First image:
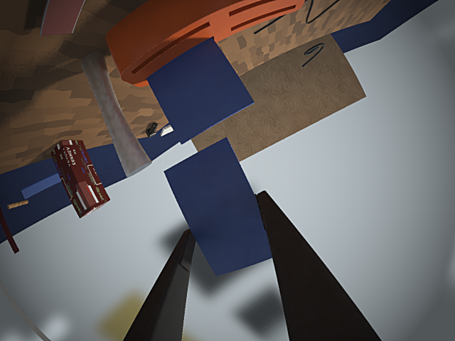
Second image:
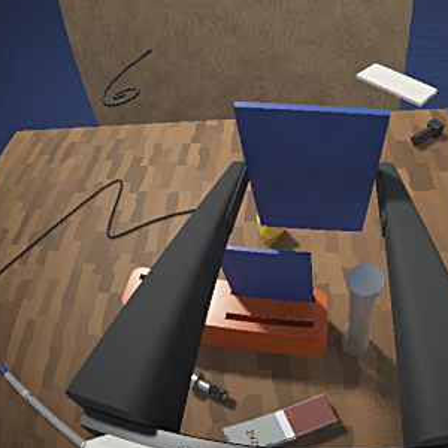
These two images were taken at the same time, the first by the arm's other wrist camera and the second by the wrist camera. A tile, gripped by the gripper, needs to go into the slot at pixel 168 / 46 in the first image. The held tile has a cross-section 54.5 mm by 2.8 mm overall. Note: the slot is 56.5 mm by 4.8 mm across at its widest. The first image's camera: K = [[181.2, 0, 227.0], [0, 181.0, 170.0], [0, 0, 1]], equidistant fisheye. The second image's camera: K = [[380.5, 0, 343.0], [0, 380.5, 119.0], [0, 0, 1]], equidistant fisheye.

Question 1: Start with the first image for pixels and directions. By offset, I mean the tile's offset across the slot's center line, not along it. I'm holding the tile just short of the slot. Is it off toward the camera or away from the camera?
It's off away from the camera.
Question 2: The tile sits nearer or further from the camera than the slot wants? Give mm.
Further, 34.5 mm.
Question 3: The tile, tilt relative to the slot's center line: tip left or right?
Right
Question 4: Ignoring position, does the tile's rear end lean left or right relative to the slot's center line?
Left
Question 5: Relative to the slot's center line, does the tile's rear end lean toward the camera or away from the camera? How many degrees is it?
10.5 degrees toward
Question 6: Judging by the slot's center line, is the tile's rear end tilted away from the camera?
No
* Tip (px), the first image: (193, 154)
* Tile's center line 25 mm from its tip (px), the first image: (208, 186)
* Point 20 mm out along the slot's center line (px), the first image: (182, 69)
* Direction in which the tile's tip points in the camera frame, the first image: [-0.43, -0.90, 0.06]
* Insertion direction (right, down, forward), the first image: [-0.49, -0.86, -0.12]
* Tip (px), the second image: (311, 227)
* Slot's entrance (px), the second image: (268, 320)
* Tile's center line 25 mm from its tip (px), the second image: (311, 205)
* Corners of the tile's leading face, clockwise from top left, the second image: (261, 221), (361, 227), (361, 231), (261, 226)
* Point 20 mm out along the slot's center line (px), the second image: (264, 308)
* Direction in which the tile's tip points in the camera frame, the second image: [-0.07, 0.67, 0.74]
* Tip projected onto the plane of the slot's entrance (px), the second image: (314, 284)
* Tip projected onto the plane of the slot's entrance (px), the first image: (154, 83)
